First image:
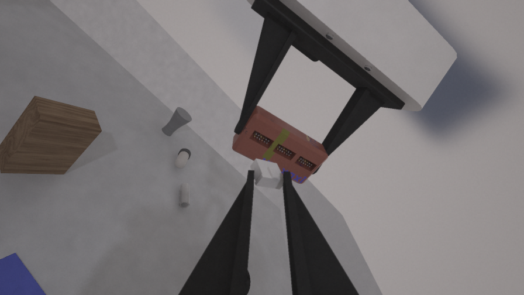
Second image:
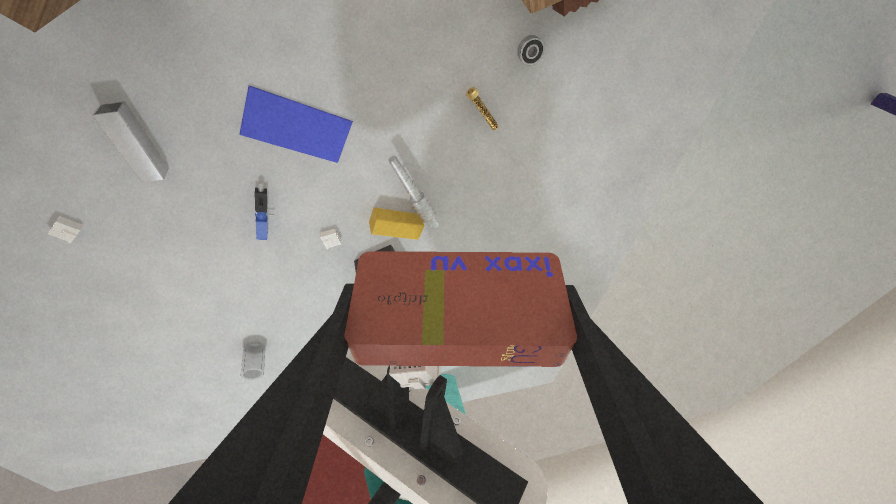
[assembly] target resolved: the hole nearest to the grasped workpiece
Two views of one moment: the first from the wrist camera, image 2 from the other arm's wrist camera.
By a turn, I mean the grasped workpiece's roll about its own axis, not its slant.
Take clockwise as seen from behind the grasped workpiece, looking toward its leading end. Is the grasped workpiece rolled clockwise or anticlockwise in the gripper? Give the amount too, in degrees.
Clockwise, 32 deg
